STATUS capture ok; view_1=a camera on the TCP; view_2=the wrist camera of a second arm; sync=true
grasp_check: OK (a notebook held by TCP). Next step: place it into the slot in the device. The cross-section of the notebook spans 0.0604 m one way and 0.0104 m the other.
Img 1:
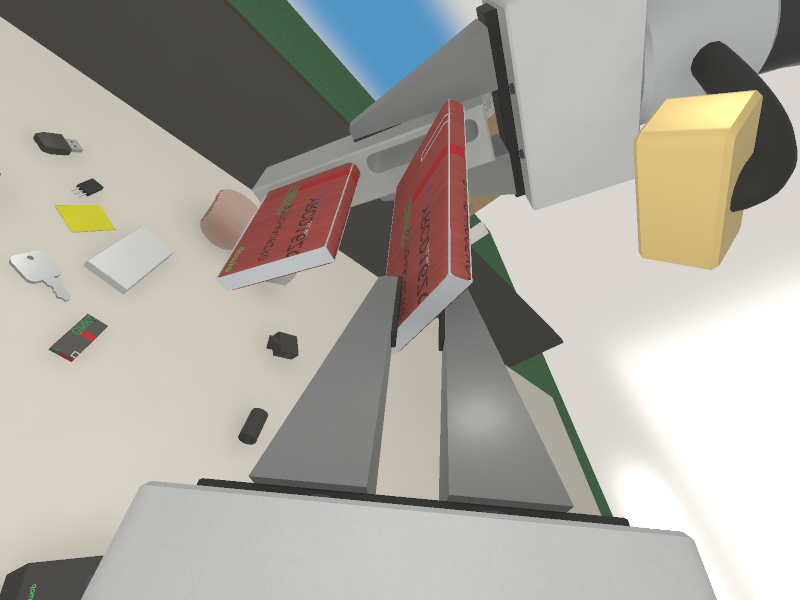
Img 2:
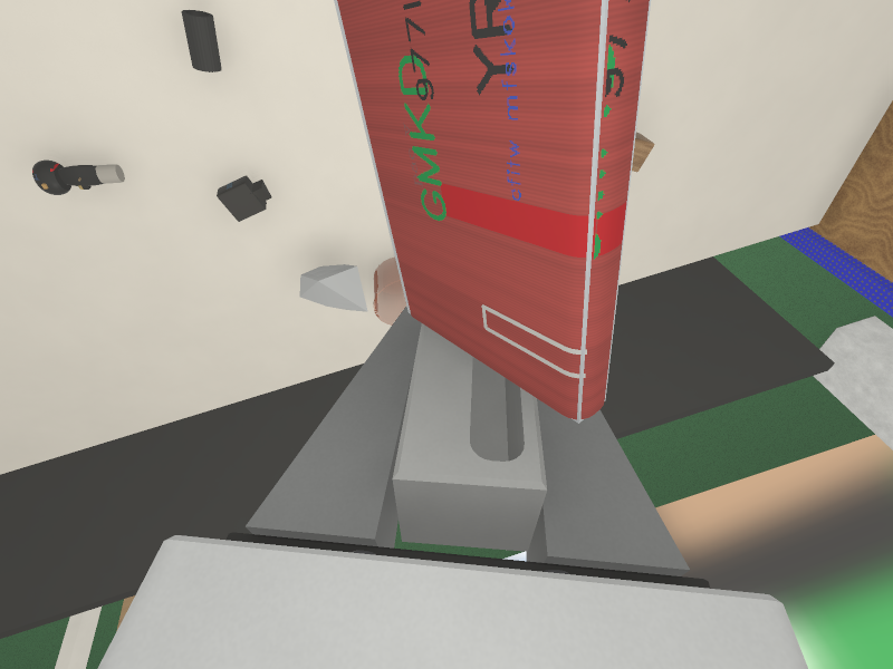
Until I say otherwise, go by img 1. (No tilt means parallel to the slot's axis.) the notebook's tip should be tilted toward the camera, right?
no
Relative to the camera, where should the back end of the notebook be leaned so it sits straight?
Toward the camera
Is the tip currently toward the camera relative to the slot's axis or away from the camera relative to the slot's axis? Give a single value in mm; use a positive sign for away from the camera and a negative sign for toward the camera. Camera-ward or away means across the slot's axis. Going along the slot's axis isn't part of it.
+0.3
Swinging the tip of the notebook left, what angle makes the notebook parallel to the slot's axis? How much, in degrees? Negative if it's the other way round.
+0.2
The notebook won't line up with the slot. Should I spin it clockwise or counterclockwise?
Spin it 43.0° clockwise.
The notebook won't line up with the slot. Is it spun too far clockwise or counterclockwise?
It's spun 43.0° too far counterclockwise.
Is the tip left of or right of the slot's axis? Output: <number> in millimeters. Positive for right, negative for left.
+3.5
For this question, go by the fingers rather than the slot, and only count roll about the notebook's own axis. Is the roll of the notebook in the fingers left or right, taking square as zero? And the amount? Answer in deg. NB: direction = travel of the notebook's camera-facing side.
right, 25.1°
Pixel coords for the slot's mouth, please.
(420, 147)
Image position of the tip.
(426, 152)
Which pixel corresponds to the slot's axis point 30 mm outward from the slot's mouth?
(418, 175)
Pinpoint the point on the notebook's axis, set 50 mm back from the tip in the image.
(423, 219)
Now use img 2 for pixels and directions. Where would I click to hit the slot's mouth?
(495, 356)
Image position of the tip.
(490, 349)
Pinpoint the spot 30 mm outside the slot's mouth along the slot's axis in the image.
(506, 253)
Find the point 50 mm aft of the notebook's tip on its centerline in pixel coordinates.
(467, 128)
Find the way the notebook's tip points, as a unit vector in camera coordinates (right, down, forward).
[0.14, 0.80, 0.59]
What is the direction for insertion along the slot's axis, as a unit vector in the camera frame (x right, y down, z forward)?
[0.00, 0.75, 0.66]
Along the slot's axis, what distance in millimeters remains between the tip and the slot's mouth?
5.0 mm
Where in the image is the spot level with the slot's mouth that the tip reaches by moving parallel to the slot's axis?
(489, 364)
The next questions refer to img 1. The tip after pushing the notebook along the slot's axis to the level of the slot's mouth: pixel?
(427, 148)
